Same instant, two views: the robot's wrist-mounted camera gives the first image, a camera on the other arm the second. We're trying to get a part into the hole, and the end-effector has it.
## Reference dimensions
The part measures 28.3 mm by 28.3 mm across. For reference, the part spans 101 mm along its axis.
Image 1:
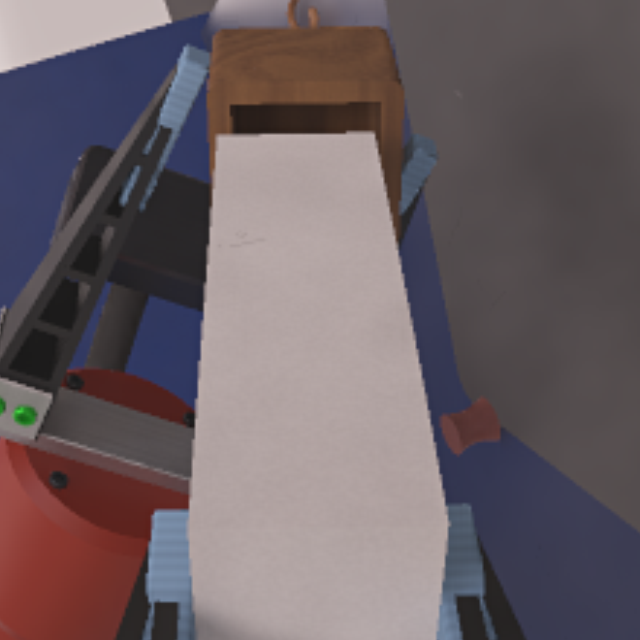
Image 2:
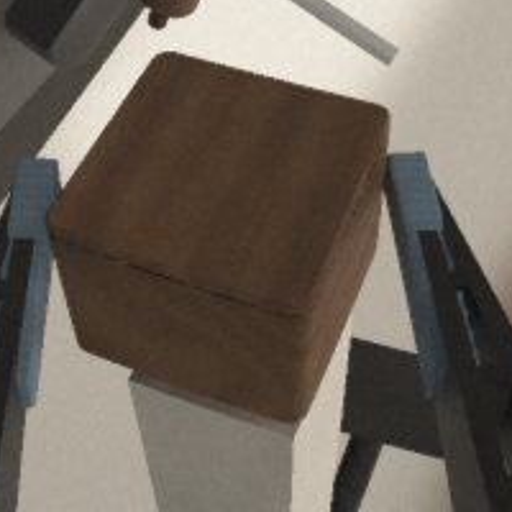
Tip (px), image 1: (296, 203)
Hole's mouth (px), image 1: (306, 171)
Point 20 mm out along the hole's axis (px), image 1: (309, 220)
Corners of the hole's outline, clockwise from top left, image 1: (230, 104), (381, 102), (377, 233), (234, 236)
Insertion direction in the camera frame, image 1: [0.01, -0.47, 0.88]
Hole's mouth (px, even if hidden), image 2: (231, 293)
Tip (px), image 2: (243, 339)
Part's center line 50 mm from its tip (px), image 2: (249, 464)
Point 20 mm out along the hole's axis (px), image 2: (235, 356)
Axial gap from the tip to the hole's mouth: 11.5 mm
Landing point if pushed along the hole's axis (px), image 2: (242, 301)
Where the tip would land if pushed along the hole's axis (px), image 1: (294, 175)
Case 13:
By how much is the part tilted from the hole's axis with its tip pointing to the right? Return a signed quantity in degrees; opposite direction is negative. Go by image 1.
0.0
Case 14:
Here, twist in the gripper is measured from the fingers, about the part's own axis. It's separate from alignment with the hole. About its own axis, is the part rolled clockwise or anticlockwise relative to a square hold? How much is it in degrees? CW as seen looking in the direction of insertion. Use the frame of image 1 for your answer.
0.0°
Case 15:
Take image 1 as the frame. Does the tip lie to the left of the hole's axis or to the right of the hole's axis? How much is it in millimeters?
Left, 2.2 mm
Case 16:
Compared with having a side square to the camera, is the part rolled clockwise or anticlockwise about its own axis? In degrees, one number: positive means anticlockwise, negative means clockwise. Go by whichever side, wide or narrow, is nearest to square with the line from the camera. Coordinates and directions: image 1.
-2.4
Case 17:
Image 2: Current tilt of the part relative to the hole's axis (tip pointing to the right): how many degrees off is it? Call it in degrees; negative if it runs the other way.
0.0
